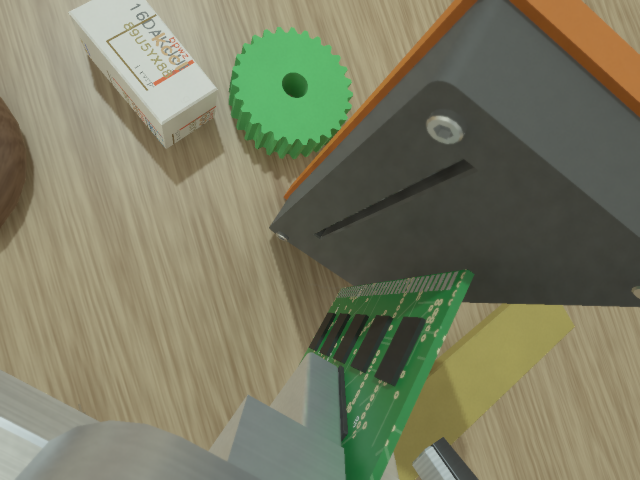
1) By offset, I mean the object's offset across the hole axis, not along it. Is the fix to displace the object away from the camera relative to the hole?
No
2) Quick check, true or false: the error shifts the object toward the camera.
False
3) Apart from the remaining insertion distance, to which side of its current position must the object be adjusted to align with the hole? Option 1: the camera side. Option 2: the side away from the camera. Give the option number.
1
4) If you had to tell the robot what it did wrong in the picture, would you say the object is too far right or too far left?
I'd say it's too far right.
